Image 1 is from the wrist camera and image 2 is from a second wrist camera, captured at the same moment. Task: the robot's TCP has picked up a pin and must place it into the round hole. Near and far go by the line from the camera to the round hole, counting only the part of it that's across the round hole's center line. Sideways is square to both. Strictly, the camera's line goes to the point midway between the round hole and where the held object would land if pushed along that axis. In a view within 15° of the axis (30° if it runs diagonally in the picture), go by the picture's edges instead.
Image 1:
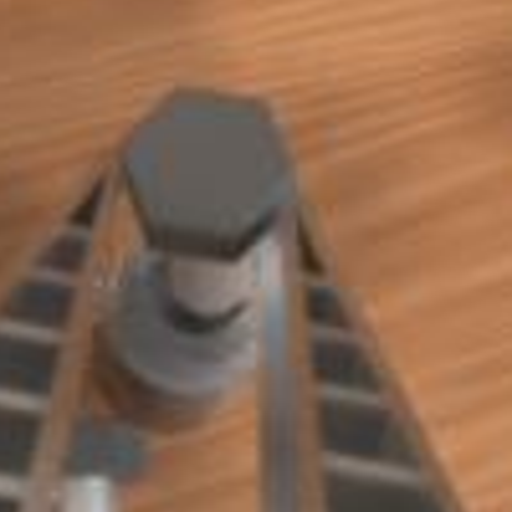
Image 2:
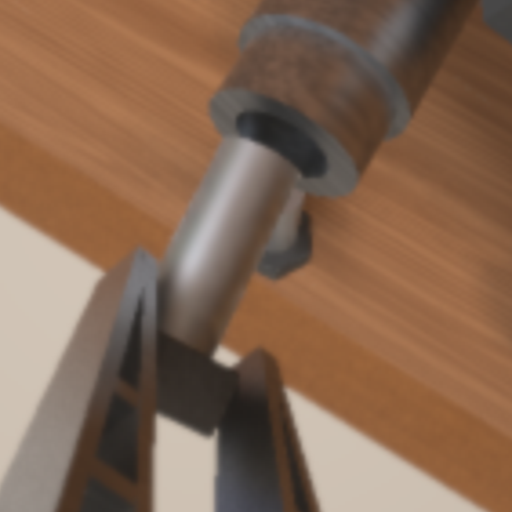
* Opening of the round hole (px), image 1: [198, 286]
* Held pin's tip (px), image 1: [210, 277]
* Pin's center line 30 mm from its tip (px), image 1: [207, 187]
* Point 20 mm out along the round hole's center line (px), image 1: [215, 247]
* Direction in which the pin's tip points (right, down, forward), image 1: [-0.02, 0.45, 0.89]
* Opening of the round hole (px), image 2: [281, 145]
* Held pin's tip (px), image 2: [261, 157]
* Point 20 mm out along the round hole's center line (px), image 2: [211, 257]
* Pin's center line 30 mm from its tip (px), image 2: [168, 346]
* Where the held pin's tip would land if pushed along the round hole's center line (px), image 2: [272, 140]
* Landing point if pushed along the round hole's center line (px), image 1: [207, 283]
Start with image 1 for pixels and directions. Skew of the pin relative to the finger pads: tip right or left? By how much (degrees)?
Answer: Right, 9°
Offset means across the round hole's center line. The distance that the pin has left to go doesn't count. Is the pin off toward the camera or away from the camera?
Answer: away from the camera
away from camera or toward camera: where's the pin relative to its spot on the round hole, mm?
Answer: away from camera, 1.1 mm
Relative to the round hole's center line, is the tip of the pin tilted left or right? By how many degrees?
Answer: Right, 10°
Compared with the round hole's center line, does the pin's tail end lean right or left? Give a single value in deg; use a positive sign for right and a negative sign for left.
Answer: -10
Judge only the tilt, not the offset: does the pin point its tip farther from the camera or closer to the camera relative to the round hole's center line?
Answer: Closer
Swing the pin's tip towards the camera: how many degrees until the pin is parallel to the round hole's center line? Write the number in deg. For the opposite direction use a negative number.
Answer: -3
